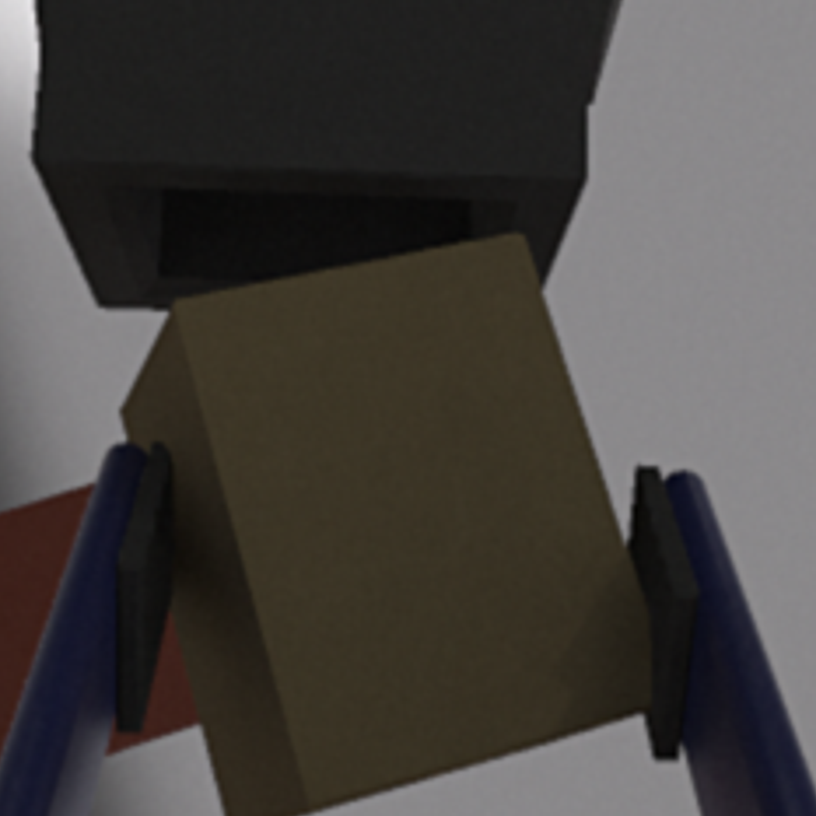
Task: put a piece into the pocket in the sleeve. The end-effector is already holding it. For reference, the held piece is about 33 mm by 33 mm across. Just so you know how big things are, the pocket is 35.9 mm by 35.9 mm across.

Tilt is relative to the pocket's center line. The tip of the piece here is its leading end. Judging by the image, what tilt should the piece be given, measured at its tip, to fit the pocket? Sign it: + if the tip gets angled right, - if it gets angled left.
18.2°

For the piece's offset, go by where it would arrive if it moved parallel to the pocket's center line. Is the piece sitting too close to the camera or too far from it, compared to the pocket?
Too close

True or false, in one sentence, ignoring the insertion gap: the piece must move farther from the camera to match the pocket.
True, it must move farther from the camera.
